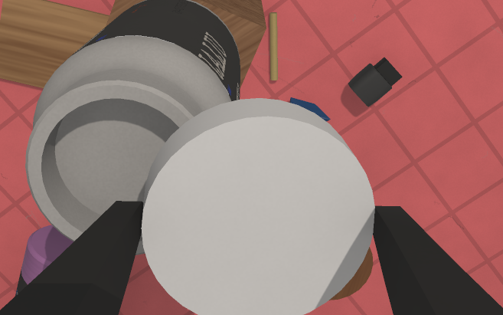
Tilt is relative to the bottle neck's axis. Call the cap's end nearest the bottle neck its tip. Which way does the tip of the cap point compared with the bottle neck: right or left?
Left

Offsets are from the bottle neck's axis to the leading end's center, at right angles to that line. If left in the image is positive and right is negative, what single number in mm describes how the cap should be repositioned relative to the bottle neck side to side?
+35.2 mm
